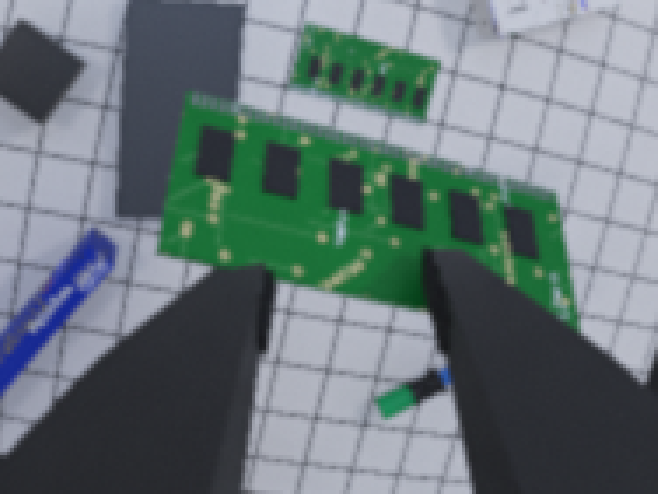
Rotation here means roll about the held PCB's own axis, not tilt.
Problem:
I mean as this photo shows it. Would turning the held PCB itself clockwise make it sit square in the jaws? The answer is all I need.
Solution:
No
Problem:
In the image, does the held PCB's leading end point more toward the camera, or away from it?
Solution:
Away
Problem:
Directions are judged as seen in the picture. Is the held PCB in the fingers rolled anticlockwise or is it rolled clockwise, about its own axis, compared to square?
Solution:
Clockwise
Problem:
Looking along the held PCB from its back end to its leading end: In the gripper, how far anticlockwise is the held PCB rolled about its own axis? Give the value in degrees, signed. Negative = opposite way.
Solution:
-20
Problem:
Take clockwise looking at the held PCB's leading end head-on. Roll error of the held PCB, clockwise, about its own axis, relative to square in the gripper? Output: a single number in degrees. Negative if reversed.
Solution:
-20
